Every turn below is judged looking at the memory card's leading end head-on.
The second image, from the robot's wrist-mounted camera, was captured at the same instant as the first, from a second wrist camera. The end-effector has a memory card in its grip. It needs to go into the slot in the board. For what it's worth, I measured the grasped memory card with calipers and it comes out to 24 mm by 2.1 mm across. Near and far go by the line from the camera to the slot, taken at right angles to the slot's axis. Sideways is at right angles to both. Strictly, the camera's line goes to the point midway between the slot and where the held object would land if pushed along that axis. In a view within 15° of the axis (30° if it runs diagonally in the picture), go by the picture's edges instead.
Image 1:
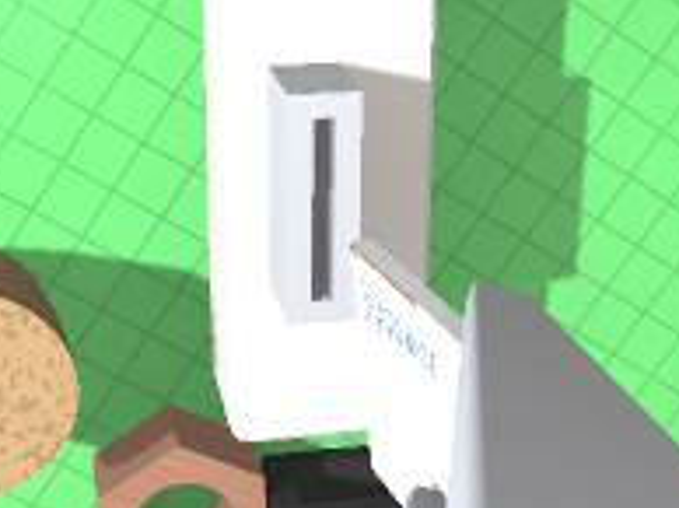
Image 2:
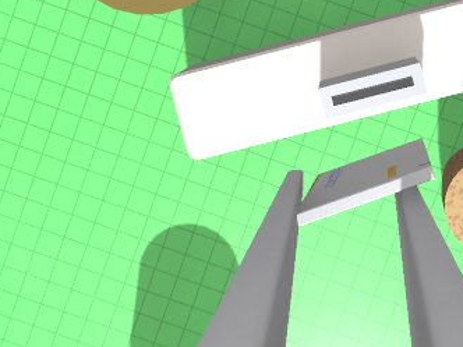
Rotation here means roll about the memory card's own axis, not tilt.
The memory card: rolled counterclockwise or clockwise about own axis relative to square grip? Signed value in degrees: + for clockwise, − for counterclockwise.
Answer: +20
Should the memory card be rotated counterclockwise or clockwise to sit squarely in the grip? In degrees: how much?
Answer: counterclockwise, 20°
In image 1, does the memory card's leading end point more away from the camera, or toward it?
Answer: away
